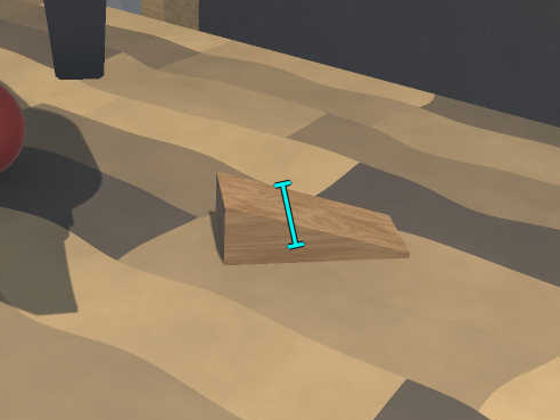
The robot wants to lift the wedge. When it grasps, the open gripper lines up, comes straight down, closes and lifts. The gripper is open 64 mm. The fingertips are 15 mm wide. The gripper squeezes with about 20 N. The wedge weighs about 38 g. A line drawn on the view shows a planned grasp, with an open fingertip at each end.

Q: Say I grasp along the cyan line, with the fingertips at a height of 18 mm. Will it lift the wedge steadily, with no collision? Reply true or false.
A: true
